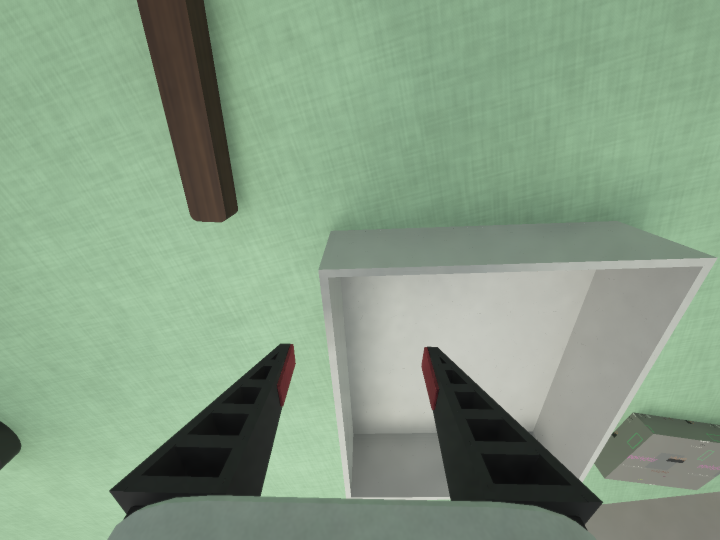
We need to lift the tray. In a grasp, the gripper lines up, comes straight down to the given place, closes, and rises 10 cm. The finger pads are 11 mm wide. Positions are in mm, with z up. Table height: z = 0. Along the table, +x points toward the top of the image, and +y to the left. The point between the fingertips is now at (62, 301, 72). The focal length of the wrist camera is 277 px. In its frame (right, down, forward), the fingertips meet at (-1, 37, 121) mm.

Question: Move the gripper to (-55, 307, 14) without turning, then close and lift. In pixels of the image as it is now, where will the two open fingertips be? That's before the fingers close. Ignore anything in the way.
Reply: (317, 410) and (386, 411)

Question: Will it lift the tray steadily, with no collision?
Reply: Yes

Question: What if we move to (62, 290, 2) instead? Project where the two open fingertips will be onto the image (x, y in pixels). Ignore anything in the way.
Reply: (335, 277) and (419, 279)

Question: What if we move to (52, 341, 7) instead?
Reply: (257, 293) and (341, 295)

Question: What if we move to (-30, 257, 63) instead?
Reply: (384, 455) and (475, 457)

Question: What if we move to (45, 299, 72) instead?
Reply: (303, 380) and (423, 382)

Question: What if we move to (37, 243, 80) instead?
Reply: (425, 409) and (550, 412)

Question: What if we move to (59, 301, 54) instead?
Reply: (303, 332) and (415, 334)
